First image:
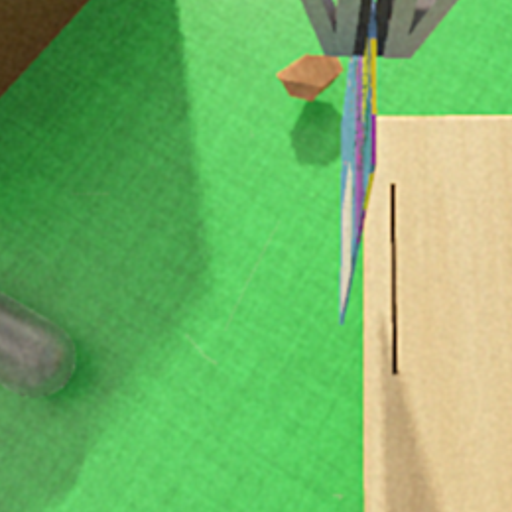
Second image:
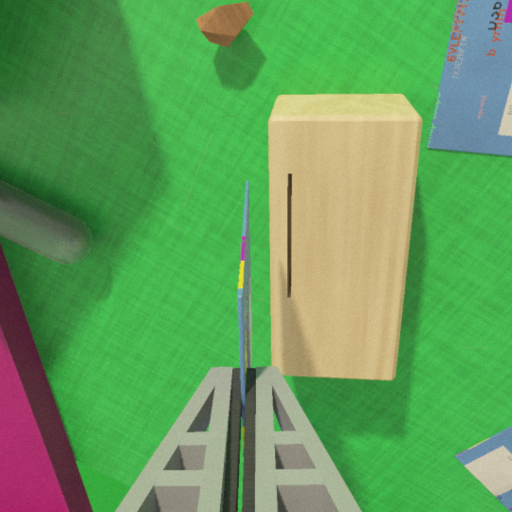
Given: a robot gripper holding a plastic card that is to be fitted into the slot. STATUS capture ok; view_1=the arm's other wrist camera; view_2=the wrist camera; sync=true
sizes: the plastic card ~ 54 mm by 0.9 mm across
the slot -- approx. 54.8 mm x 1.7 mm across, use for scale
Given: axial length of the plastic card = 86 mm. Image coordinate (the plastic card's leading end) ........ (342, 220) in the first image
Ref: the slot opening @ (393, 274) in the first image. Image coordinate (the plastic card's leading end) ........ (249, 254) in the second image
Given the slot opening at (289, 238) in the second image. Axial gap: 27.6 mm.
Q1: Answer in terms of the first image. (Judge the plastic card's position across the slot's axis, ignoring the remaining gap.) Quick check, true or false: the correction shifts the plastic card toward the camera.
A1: True

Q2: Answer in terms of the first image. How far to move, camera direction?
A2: 7 mm toward the camera.

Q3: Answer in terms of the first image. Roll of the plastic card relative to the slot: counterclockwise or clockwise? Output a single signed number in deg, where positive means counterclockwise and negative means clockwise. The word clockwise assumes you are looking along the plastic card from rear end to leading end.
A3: 0

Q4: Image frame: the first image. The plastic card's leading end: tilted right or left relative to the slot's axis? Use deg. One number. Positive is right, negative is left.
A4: -6

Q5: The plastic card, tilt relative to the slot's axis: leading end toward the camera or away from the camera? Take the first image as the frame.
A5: Toward

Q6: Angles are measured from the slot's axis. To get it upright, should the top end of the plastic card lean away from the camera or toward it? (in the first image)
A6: toward

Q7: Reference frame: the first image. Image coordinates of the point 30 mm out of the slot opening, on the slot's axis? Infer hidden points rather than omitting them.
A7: (395, 240)

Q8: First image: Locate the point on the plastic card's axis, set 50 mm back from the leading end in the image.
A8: (357, 123)

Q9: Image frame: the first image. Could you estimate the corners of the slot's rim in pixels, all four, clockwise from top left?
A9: (389, 184), (395, 184), (398, 372), (391, 372)

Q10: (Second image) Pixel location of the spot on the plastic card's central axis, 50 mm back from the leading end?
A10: (246, 324)

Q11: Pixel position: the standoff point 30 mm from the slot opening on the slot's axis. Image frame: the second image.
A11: (285, 273)

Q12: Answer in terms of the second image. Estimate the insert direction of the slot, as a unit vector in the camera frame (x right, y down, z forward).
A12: [0.11, -0.43, 0.90]

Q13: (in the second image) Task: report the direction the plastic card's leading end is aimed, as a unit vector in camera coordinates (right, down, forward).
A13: [0.01, -0.37, 0.93]

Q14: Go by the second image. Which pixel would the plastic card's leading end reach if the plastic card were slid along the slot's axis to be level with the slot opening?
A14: (256, 224)

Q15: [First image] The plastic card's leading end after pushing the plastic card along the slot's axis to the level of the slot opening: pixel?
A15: (346, 253)

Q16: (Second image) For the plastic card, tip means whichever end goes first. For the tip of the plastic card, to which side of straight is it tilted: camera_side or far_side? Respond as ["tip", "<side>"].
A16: ["tip", "far_side"]

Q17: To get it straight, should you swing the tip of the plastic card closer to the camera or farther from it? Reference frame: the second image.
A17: closer
